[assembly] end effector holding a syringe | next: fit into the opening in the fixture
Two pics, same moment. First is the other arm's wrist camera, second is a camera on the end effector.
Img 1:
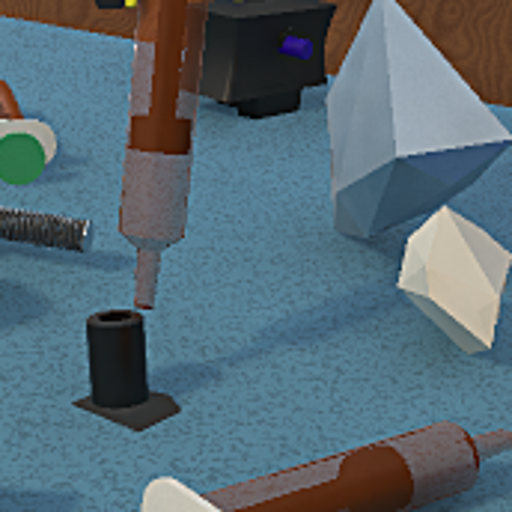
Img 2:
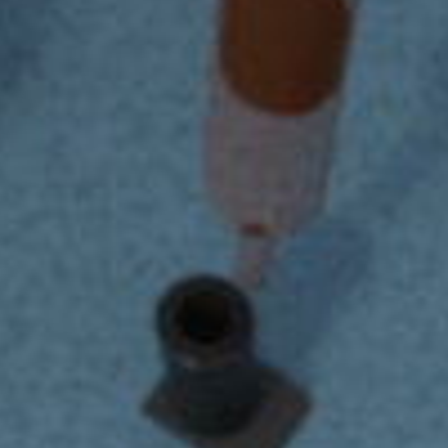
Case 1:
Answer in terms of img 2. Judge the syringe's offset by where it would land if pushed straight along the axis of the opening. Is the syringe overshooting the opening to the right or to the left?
right

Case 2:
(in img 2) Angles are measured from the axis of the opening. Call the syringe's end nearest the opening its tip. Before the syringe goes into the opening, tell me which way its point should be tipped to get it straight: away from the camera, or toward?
Away

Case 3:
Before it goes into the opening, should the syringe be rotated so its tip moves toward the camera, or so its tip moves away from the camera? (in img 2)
It should be rotated so its tip moves away from the camera.

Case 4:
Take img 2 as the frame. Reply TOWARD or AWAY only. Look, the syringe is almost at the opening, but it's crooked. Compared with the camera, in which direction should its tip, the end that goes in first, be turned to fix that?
AWAY

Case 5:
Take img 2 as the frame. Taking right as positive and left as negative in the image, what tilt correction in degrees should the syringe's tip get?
9°

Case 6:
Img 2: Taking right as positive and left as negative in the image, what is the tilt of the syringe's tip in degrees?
-9°

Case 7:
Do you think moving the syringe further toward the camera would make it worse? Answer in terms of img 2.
No
